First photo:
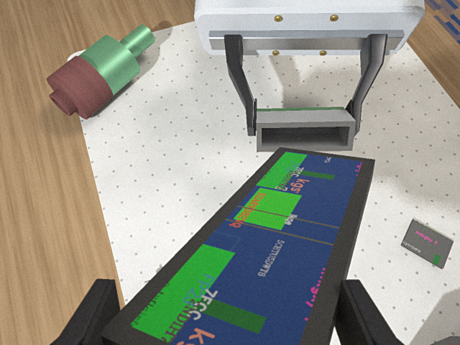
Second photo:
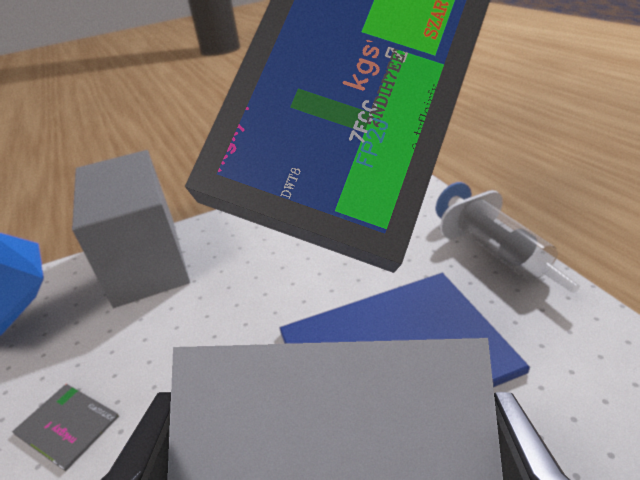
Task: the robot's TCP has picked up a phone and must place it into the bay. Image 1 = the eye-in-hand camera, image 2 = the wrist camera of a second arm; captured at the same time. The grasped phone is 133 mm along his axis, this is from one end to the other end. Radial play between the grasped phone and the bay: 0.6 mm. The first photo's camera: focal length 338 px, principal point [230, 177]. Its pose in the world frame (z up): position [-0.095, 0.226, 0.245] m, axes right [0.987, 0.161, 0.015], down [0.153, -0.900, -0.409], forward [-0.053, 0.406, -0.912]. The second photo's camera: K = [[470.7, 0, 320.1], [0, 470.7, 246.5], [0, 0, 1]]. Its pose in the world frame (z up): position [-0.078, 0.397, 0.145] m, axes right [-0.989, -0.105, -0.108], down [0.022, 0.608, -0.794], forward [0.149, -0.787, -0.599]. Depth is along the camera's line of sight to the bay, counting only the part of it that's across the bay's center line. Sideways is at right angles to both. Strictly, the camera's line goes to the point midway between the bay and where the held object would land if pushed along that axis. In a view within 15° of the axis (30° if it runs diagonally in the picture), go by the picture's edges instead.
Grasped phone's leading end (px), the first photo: [323, 162]
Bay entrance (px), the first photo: [304, 137]
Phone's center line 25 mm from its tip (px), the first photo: [312, 182]
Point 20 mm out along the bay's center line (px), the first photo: [309, 149]
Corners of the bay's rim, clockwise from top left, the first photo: [261, 128], [349, 126], [347, 146], [261, 147]
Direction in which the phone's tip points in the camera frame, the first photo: [0.44, -0.40, 0.80]
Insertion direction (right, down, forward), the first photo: [0.08, -0.43, 0.90]
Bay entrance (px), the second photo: [329, 343]
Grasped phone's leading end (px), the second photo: [292, 231]
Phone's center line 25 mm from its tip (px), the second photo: [331, 134]
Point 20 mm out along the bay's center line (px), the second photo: [326, 245]
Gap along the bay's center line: 25 mm
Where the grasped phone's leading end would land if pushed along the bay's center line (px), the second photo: [294, 345]
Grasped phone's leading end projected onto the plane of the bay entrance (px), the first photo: [316, 145]
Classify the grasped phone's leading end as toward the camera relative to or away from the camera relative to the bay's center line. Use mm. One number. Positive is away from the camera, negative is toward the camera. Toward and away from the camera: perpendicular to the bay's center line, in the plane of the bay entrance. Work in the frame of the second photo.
6
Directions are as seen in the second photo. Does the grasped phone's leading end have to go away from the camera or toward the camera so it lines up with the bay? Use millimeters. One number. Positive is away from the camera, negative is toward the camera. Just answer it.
-6
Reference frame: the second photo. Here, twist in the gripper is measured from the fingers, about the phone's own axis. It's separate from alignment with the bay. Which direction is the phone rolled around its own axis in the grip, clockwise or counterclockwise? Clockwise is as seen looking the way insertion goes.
Counterclockwise
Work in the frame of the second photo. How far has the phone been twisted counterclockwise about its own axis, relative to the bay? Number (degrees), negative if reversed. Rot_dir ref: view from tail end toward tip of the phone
0
